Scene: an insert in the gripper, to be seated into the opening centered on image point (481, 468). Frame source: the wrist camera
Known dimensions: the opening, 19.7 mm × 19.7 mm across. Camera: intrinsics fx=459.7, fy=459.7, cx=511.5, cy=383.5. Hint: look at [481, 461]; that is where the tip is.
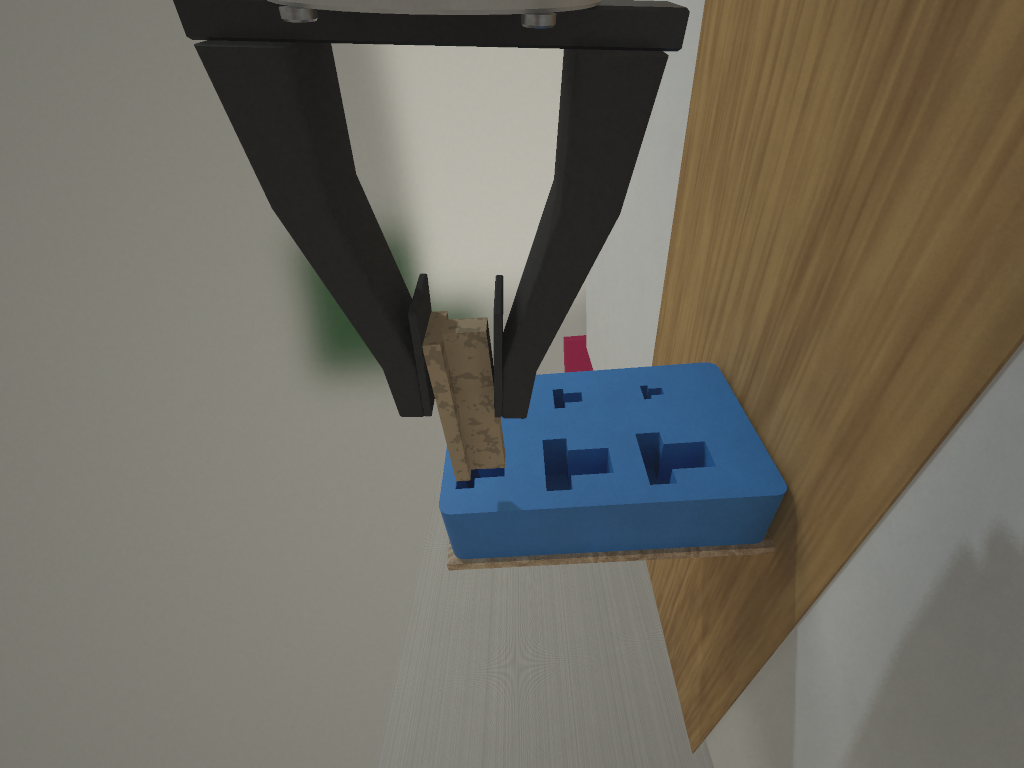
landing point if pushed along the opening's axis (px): [488, 495]
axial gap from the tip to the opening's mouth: 20.6 mm

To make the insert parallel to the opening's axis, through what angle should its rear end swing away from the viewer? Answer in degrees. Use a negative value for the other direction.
1
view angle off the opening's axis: 41°
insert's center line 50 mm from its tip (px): [461, 351]
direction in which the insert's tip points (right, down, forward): [0.08, 0.76, 0.65]

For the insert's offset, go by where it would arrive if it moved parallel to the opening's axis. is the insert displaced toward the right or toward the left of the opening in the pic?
toward the right

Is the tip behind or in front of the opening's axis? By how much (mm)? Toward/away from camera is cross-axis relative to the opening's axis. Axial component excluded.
in front, 14.6 mm

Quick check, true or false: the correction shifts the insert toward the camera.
False
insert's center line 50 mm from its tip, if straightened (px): [459, 349]
